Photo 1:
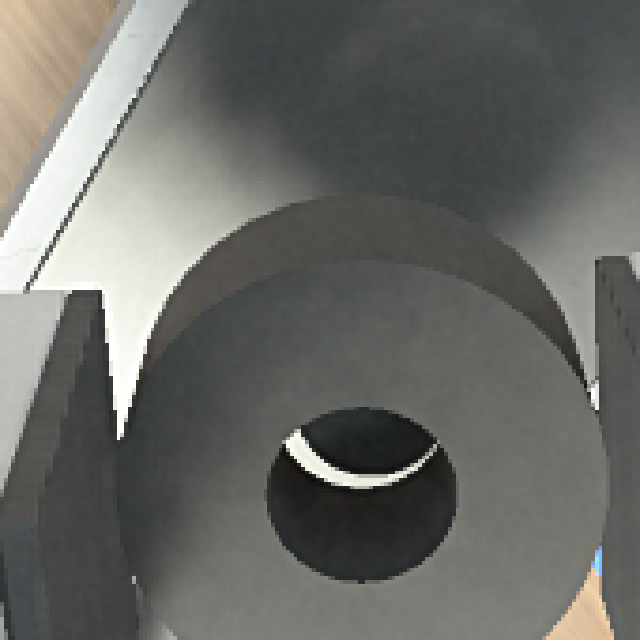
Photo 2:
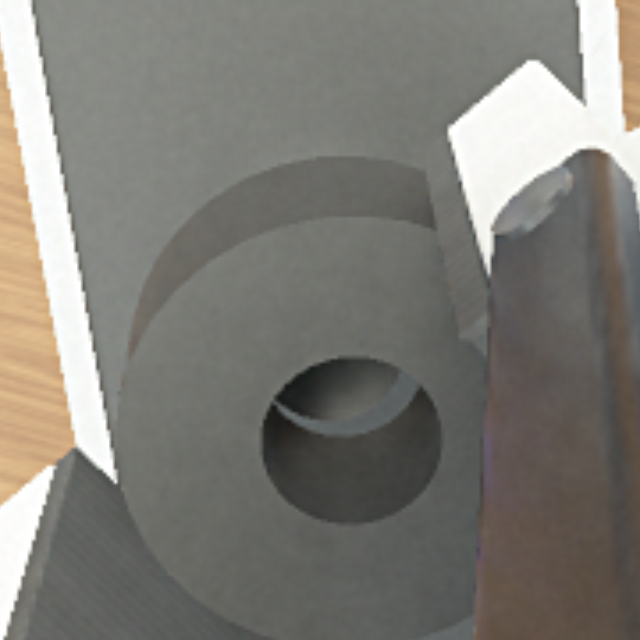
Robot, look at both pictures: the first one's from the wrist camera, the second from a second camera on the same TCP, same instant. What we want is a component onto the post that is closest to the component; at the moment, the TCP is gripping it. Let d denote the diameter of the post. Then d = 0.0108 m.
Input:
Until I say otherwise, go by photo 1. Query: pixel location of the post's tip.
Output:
(372, 405)
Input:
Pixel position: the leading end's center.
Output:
(361, 407)
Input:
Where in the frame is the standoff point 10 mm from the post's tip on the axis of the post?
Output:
(376, 461)
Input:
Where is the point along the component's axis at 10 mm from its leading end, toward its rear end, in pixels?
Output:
(361, 464)
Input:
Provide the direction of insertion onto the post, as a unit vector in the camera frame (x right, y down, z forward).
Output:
[-0.04, -0.35, 0.94]
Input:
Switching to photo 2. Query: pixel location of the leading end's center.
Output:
(342, 360)
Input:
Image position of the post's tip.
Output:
(329, 353)
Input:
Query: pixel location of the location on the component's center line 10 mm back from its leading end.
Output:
(348, 413)
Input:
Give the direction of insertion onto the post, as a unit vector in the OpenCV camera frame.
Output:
[-0.05, -0.37, 0.93]
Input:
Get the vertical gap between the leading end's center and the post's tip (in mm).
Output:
1.7
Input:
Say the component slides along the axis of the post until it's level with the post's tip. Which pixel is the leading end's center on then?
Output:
(342, 351)
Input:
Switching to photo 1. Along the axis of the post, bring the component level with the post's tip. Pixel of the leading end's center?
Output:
(360, 398)
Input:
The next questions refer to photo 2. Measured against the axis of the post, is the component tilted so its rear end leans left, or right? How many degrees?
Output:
1° right
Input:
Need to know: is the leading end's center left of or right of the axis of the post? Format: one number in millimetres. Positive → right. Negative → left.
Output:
0.9
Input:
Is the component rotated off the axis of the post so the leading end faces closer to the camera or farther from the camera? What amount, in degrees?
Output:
1° farther
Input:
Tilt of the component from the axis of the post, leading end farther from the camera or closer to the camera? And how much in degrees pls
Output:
1° farther
